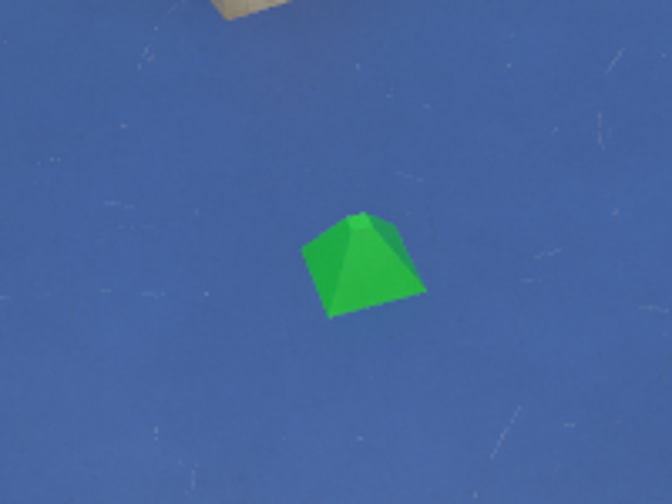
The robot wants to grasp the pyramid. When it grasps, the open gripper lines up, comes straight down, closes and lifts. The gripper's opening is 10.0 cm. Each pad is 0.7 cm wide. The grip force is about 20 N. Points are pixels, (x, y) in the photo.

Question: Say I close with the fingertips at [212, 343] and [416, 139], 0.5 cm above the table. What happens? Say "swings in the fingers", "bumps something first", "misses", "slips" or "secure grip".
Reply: slips
